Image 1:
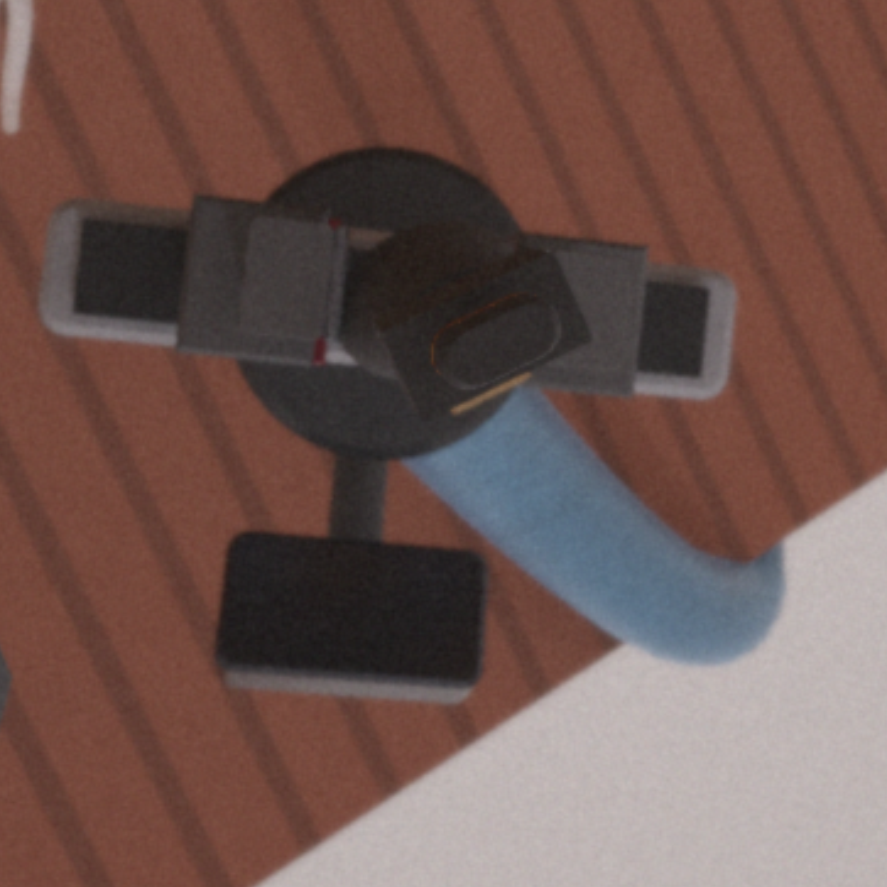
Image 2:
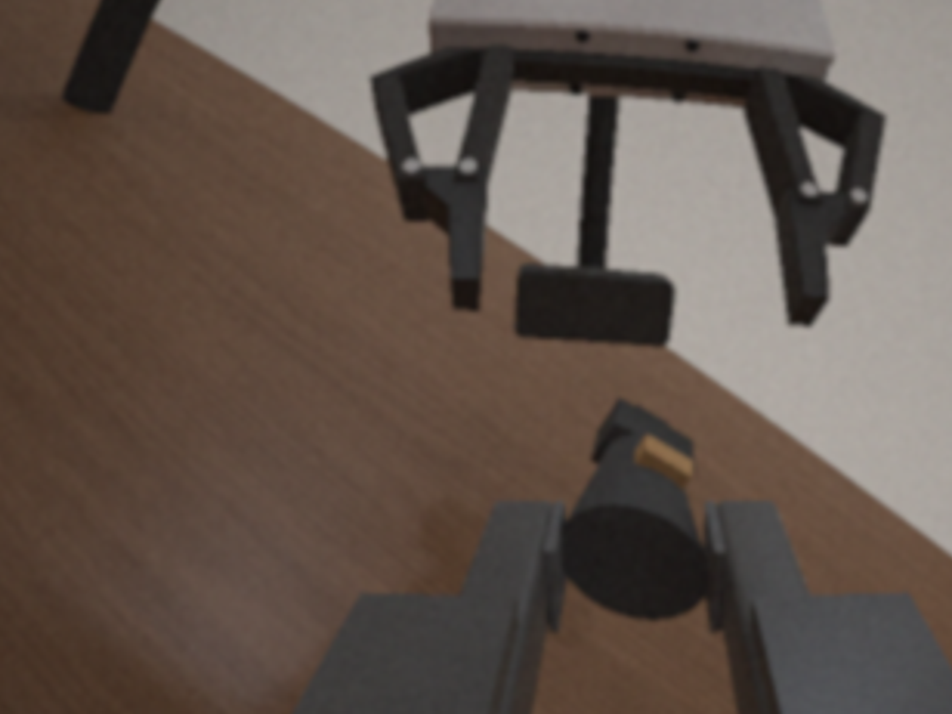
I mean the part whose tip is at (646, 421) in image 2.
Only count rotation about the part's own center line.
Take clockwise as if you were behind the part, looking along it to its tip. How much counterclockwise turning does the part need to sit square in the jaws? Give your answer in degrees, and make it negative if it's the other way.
+32
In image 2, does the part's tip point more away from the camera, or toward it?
away
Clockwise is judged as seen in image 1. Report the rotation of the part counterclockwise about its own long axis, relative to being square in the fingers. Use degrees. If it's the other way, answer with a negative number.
+32
